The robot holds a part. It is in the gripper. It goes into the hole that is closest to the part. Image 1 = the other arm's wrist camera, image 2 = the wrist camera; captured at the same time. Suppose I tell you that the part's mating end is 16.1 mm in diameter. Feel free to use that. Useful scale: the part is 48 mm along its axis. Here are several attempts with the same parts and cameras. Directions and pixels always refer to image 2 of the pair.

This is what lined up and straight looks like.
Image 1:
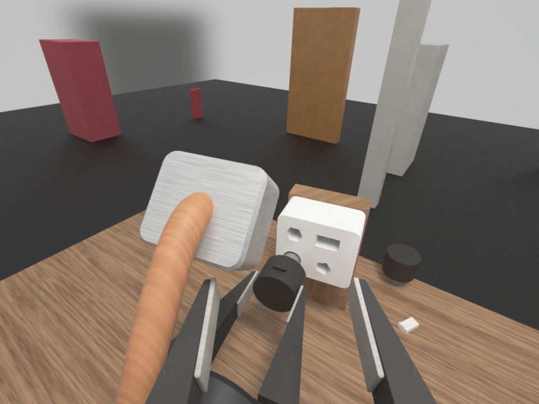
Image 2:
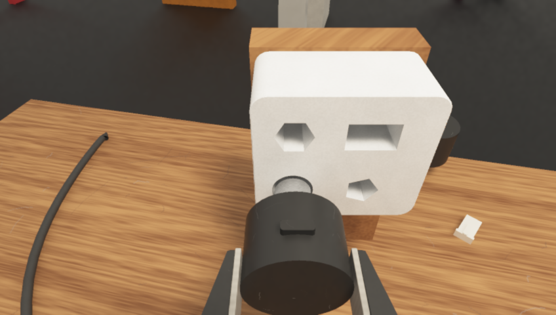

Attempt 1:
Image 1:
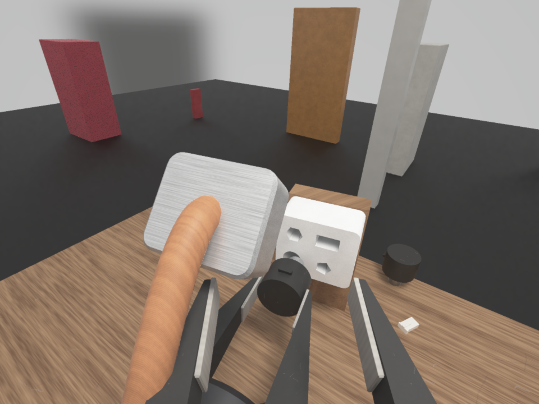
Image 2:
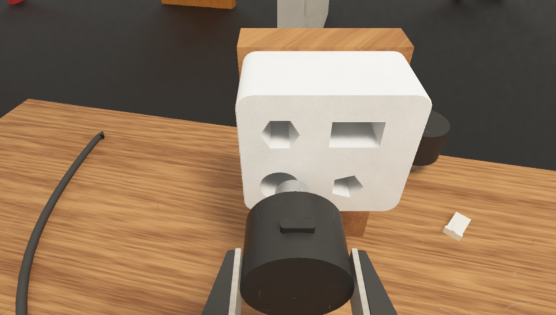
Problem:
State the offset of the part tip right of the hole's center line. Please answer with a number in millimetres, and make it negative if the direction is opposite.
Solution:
5.8

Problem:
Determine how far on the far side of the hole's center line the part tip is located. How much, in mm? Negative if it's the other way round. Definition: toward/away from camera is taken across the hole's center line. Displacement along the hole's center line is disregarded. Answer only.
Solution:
-0.2

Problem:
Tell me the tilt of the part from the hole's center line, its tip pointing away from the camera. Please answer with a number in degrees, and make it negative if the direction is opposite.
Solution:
2

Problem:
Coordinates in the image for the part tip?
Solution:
(292, 192)

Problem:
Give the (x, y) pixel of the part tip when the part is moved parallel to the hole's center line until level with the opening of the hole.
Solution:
(292, 186)
